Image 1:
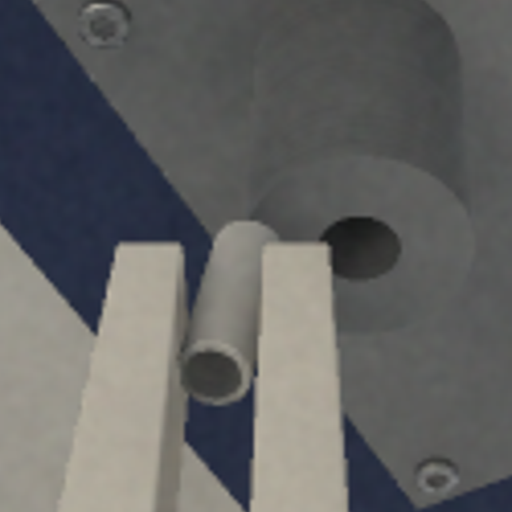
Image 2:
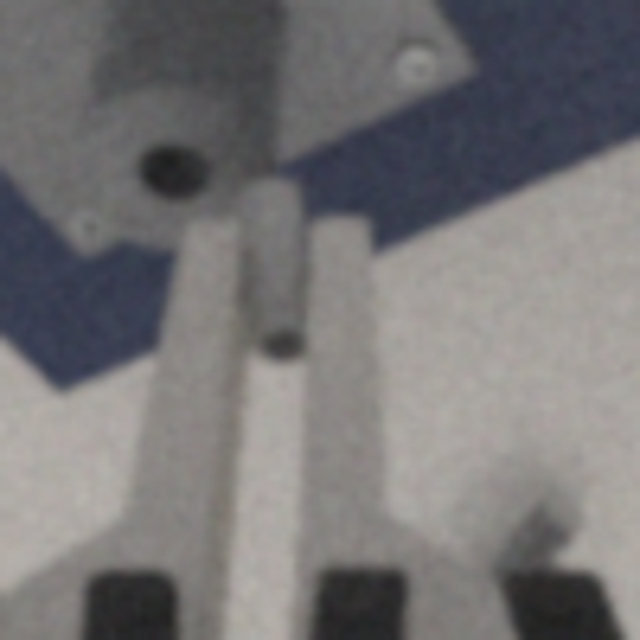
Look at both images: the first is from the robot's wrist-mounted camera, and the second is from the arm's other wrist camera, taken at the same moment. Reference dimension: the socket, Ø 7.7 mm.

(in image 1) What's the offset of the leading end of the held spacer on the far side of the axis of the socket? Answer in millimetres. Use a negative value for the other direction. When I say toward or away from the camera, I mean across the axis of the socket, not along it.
-1.6
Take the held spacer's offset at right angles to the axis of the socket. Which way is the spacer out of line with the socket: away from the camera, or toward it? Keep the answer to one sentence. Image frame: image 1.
It is out of line toward the camera.
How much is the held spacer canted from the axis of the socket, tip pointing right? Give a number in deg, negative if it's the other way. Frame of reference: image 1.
+6
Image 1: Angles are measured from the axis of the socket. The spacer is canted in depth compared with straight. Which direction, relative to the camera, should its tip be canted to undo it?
Toward the camera
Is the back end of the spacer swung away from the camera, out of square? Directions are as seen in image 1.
No
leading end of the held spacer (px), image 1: (248, 250)
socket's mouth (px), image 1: (359, 248)
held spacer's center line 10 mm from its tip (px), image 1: (231, 310)
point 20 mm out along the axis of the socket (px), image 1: (360, 398)
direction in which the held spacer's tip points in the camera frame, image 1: [0.11, -0.57, 0.81]
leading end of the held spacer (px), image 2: (270, 199)
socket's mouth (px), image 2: (174, 172)
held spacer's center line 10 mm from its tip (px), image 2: (277, 271)
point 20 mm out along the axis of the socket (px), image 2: (154, 300)
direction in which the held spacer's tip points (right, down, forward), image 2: [-0.11, -0.77, 0.63]
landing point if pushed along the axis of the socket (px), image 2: (271, 184)
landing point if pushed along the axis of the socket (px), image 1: (249, 232)
